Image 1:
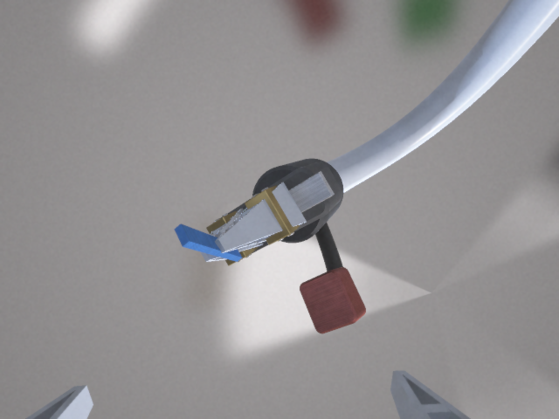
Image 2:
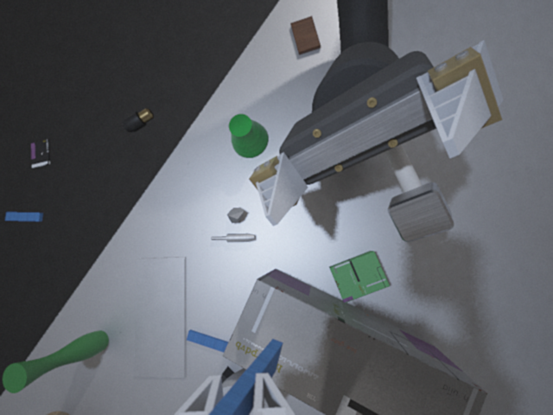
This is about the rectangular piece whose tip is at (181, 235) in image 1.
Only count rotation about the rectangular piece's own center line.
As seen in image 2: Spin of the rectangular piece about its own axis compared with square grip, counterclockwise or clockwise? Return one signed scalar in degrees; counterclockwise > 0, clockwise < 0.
-18

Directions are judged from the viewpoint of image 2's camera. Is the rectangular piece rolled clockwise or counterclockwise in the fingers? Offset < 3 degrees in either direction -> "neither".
clockwise

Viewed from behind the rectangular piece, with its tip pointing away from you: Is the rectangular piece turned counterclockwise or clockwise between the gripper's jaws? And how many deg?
clockwise, 18 degrees

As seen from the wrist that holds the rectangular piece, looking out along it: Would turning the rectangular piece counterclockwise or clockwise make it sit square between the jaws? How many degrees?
counterclockwise, 18 degrees

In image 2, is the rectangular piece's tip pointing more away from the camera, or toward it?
away
